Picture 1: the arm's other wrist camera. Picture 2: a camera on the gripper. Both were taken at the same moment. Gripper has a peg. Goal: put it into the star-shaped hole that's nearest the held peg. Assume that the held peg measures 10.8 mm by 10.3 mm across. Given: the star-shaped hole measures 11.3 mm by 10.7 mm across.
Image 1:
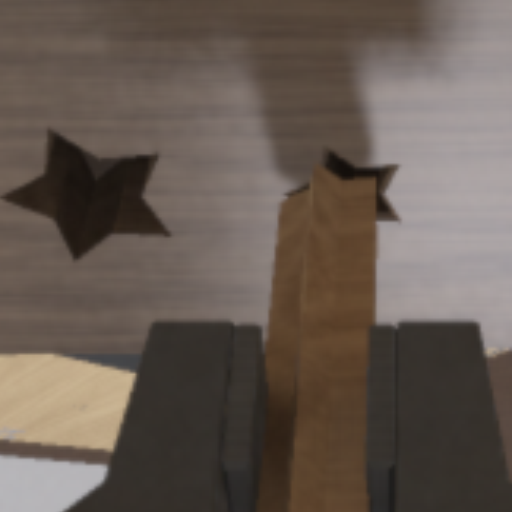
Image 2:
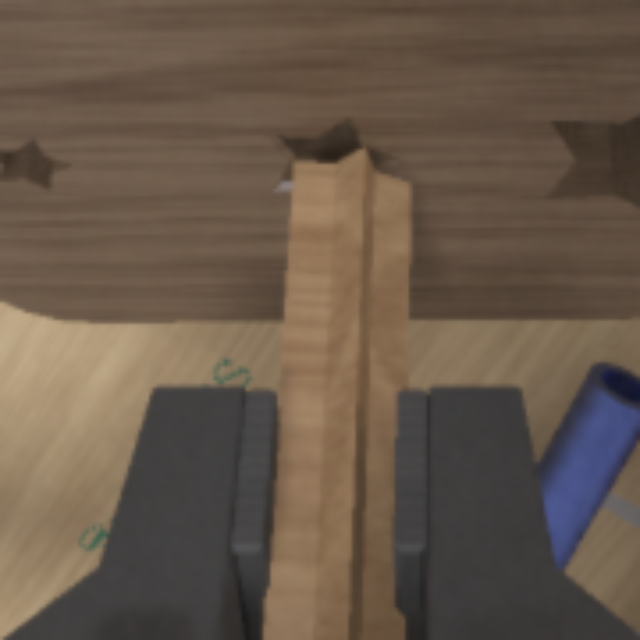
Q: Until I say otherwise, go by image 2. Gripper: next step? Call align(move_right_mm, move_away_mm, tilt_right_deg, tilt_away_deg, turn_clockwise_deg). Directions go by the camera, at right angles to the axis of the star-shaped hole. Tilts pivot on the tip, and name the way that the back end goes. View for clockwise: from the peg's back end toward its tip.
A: align(-1.5, -0.5, 0, 0, -1)
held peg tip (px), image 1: [333, 201]
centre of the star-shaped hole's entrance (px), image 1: [348, 194]
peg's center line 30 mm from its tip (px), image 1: [321, 420]
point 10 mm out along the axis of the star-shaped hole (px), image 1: [345, 258]
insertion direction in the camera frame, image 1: [0.00, -0.62, 0.79]
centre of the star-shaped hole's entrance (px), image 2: [332, 162]
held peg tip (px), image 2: [347, 183]
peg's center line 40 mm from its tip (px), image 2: [330, 604]
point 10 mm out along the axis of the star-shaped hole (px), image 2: [327, 253]
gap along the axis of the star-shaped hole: 1.9 mm
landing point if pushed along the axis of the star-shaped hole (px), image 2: [348, 166]
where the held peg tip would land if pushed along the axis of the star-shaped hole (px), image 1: [334, 189]
